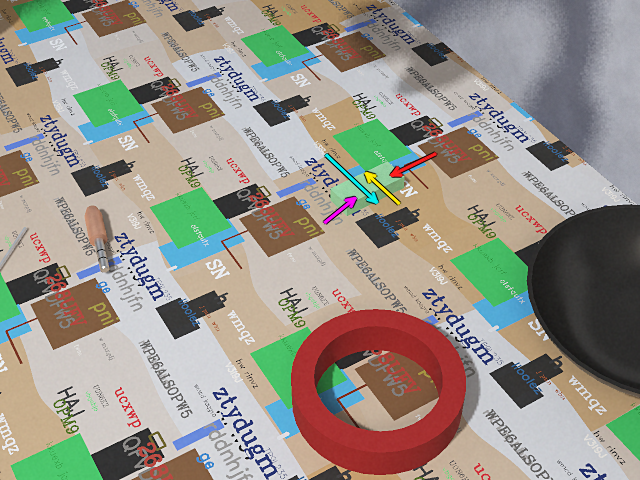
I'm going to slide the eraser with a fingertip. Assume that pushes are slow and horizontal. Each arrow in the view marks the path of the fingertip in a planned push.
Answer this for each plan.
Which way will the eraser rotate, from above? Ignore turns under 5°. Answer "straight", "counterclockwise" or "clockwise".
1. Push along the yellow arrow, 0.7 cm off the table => counterclockwise
